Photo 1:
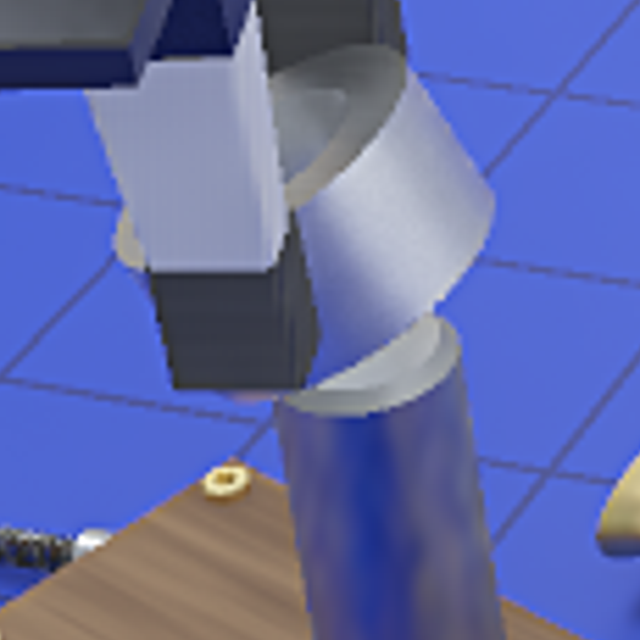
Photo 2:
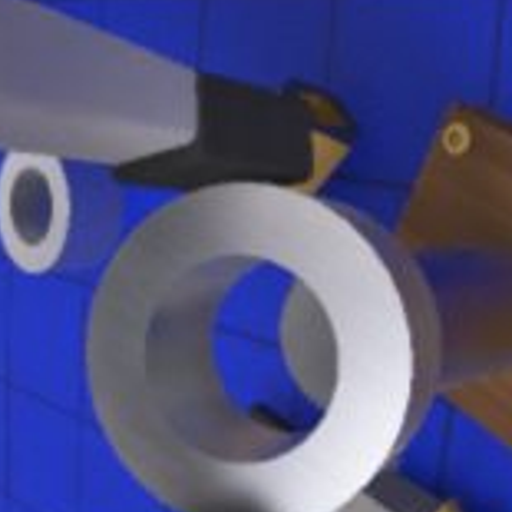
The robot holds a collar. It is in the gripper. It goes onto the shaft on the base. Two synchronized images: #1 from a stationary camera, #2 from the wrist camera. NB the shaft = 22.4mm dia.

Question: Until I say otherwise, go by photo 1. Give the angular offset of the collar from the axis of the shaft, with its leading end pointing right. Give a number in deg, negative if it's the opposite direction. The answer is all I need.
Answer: +23
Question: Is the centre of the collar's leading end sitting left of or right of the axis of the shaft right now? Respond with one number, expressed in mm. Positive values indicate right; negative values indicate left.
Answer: -0.1
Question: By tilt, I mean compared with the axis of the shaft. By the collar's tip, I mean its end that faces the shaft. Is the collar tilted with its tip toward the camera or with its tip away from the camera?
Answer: It's tilted 6° with its tip toward the camera.
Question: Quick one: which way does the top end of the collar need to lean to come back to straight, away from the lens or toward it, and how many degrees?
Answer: Toward the lens, 6°
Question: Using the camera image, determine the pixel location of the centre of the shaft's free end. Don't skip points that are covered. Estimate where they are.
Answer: (361, 343)
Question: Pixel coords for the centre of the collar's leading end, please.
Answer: (350, 287)
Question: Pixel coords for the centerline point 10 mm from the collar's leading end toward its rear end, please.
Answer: (305, 220)
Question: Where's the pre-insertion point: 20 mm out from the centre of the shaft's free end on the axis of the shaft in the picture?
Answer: (337, 195)
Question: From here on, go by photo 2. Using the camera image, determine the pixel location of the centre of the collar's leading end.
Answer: (294, 345)
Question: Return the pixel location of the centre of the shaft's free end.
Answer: (330, 338)
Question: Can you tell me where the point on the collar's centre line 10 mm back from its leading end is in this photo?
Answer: (268, 352)
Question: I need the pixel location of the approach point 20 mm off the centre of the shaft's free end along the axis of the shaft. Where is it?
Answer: (225, 359)
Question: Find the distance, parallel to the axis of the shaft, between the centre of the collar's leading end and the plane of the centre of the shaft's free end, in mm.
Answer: 7.7 mm
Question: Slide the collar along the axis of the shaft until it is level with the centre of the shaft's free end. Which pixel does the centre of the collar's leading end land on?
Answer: (331, 338)
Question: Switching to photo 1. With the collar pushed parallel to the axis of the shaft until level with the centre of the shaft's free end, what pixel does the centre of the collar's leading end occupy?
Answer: (360, 343)
